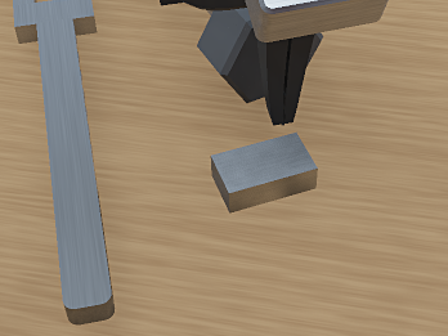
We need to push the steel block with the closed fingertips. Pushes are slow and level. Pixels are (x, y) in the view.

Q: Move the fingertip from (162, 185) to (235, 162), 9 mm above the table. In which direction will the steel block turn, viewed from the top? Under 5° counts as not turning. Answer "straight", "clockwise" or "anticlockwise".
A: clockwise
